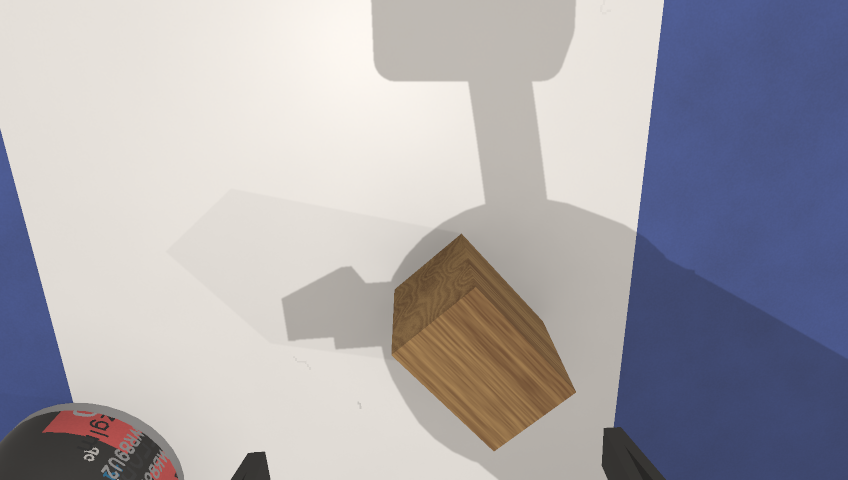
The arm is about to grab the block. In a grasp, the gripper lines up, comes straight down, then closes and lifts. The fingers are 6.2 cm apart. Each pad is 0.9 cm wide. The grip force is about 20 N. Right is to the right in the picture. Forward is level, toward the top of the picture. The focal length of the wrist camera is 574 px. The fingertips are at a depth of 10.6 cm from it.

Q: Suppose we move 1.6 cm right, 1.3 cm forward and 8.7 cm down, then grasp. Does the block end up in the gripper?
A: No.

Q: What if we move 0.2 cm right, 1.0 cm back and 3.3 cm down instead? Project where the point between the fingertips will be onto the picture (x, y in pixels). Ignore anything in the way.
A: (438, 395)

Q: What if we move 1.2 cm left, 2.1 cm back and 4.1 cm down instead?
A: (384, 414)

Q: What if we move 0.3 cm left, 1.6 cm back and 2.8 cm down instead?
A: (418, 429)
